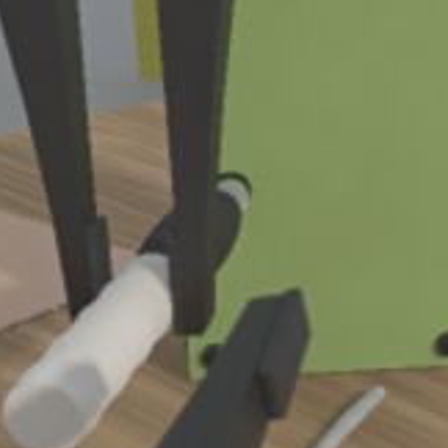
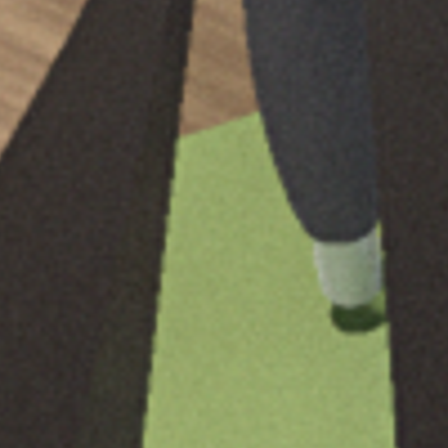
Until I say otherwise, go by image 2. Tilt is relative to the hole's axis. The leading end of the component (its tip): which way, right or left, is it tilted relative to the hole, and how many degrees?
Left, 13.0°
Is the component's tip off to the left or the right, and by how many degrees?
The left, 13.0°
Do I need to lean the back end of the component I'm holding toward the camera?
No.
